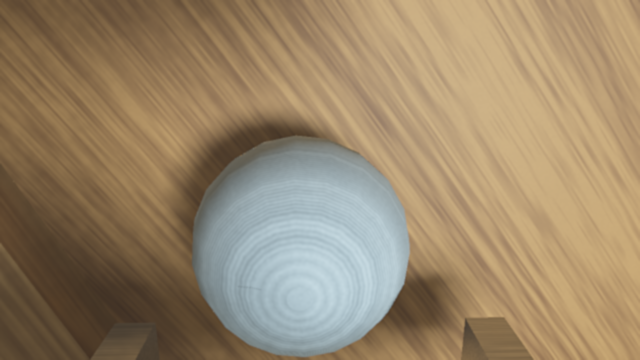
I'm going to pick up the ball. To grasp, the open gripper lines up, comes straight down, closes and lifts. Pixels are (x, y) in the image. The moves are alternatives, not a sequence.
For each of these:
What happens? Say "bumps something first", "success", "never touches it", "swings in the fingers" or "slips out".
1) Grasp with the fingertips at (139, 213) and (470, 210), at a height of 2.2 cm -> success
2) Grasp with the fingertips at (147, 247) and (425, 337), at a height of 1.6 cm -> success
